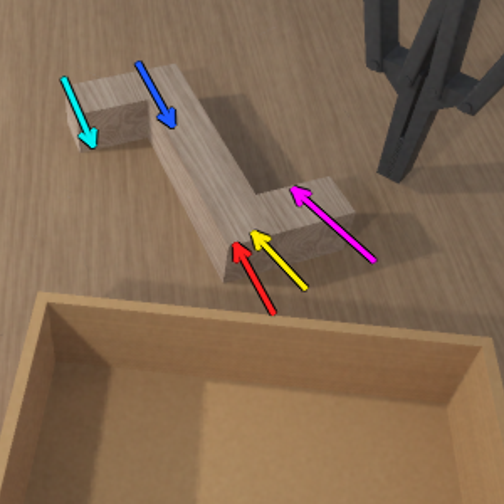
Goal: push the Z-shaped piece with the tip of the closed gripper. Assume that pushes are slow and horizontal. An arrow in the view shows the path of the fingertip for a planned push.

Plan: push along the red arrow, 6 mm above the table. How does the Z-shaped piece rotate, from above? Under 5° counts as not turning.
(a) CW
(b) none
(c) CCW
b

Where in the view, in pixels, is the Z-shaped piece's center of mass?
[197, 163]

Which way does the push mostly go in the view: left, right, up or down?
up
